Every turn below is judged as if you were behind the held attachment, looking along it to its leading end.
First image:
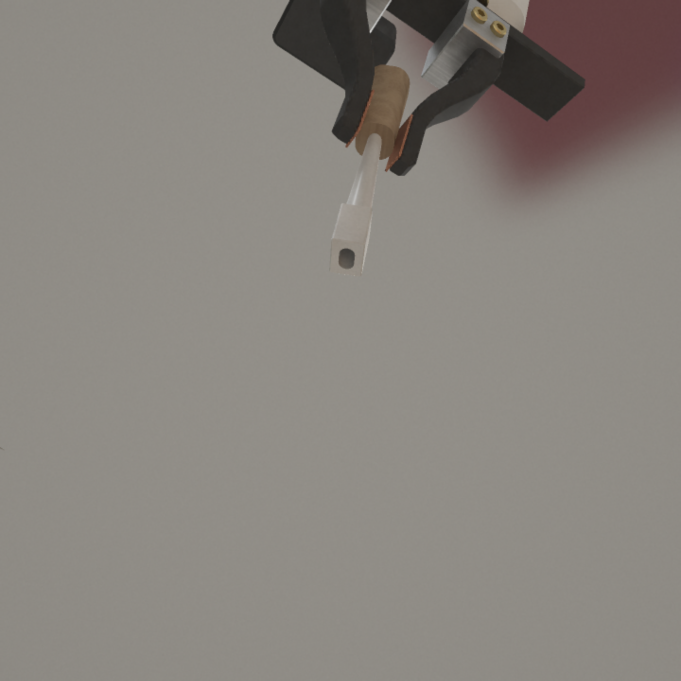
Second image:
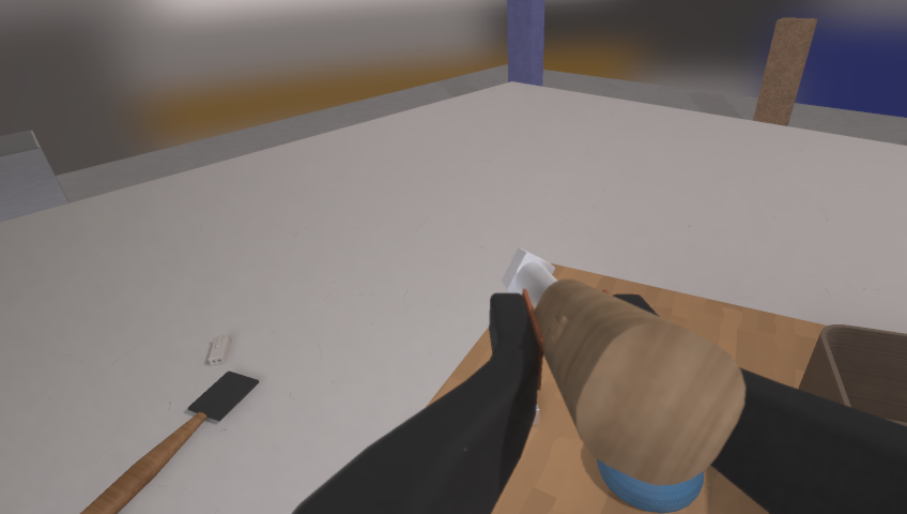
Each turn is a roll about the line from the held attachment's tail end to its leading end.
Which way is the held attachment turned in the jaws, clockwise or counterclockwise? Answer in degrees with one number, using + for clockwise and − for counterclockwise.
26
